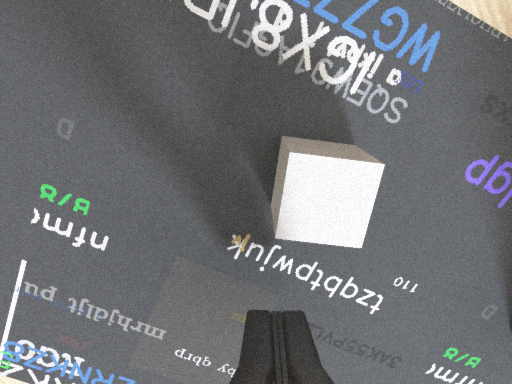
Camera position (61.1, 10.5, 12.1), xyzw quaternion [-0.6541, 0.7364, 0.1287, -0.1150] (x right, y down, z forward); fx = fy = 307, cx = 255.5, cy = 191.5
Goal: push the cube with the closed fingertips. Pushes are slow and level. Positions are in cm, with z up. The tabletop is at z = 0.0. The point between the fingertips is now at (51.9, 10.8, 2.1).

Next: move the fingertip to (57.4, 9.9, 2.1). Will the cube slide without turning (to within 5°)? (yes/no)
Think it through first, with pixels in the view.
The push goes from (275, 320) to (285, 192).
In the view, it goes mostly up.
The center of mass is at (318, 187). Projected to the push's height, it's at (322, 194).
The push's line passes left of the center of mass.
Pushing up, left of the center of mass, turns it clockwise.
Answer: no

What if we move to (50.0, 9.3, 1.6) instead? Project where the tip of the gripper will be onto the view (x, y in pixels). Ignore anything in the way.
(313, 342)
